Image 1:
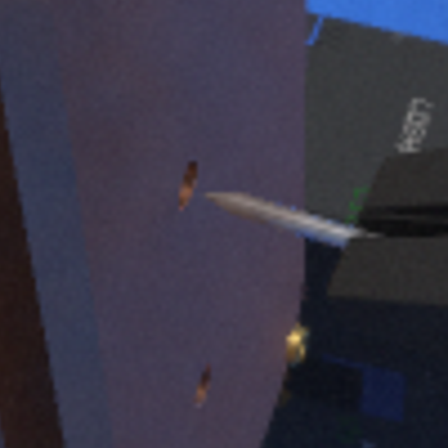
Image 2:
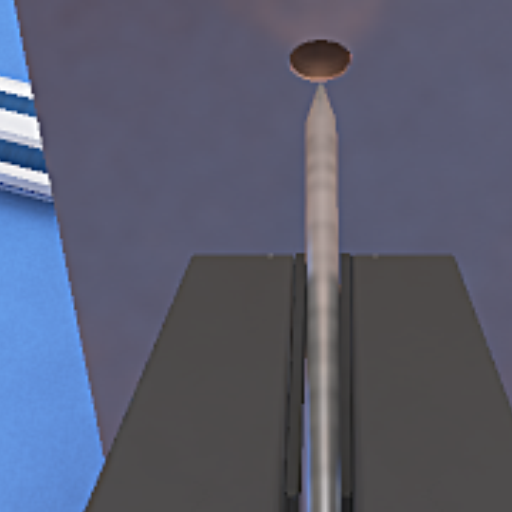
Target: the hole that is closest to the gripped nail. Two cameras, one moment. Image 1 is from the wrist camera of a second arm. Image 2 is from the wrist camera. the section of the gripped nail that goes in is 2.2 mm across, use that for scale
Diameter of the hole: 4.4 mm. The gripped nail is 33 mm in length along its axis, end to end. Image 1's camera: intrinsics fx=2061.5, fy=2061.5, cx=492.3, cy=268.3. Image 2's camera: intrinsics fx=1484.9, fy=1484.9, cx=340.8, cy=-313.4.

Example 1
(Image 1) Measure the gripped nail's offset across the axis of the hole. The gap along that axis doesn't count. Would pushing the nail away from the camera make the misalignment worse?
Yes

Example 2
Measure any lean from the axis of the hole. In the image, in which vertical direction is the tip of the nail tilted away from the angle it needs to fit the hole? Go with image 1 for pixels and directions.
Up

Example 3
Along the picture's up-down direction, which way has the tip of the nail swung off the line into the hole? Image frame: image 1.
Upward
